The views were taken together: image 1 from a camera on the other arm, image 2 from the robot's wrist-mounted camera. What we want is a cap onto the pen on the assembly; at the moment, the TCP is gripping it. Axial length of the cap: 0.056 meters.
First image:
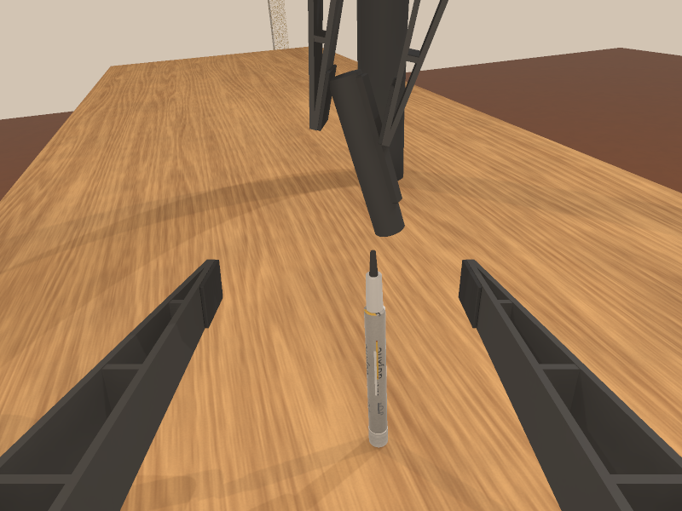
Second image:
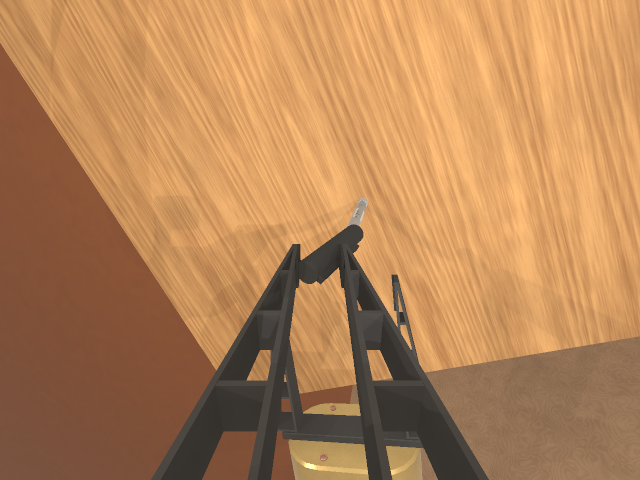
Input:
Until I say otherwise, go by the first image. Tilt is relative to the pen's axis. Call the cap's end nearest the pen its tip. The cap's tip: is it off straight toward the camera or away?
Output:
Toward, by 2°.

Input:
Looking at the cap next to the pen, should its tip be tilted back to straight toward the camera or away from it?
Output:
Its tip should be tilted back away from the camera.

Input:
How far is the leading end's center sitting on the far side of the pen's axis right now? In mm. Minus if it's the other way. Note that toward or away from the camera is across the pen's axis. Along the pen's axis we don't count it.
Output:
8.6

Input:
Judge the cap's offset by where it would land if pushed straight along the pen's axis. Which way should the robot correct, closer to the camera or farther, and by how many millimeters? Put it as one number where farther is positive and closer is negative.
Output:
-8.6 mm
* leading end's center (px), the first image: (389, 229)
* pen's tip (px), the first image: (372, 251)
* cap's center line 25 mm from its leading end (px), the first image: (371, 166)
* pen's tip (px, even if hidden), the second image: (346, 244)
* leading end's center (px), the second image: (354, 233)
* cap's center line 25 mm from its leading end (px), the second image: (336, 247)
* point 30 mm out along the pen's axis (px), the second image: (337, 266)
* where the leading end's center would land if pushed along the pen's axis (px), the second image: (355, 230)
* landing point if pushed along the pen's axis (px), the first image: (390, 239)

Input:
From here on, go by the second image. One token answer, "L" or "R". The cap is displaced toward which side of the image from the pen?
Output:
R

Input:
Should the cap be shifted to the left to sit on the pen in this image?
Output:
Yes

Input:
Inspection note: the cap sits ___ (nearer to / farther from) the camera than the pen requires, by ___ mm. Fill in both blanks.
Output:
Nearer to, 10.4 mm

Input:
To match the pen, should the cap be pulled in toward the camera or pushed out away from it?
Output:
Pushed out
